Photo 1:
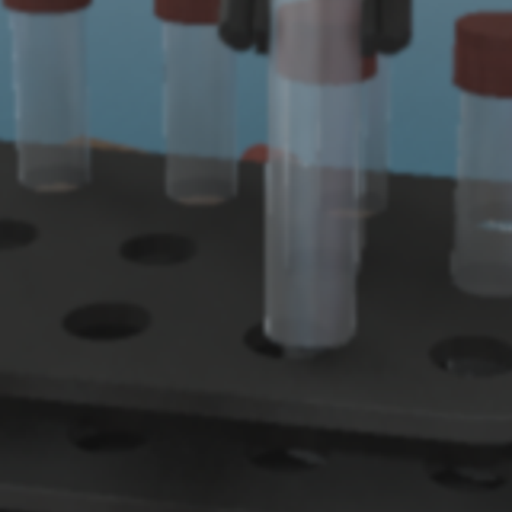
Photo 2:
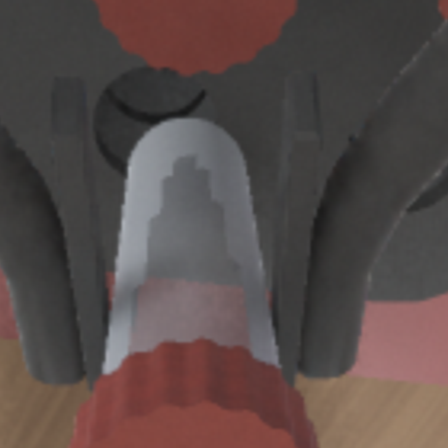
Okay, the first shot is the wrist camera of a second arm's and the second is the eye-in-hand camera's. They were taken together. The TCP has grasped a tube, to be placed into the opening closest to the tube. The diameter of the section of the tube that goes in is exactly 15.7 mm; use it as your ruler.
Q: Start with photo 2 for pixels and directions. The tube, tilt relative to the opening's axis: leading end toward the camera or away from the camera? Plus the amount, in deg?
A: 6.7° away
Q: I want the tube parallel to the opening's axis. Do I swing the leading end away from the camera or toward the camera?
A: toward
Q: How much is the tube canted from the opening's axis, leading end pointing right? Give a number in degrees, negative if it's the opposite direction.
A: 0.3
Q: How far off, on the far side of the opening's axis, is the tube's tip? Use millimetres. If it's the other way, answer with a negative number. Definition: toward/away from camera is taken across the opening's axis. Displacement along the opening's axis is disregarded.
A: 5.6
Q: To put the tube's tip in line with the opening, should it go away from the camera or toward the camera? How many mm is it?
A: 5.6 mm toward
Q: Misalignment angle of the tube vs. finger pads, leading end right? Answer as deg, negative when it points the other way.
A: 0.0
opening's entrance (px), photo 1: (288, 338)
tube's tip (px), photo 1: (310, 336)
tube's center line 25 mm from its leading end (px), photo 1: (312, 201)
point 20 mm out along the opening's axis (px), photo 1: (289, 237)
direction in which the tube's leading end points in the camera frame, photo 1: [-0.03, 0.97, 0.24]
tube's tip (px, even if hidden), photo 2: (187, 174)
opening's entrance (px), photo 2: (155, 125)
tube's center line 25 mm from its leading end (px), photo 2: (188, 231)
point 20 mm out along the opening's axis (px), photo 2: (153, 183)
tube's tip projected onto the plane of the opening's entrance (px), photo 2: (186, 165)
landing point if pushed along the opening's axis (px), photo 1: (309, 352)
